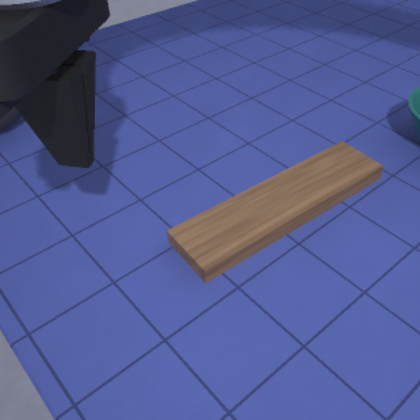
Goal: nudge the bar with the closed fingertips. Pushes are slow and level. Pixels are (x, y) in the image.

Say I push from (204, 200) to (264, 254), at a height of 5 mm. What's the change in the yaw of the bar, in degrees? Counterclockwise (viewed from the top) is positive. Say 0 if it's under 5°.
35
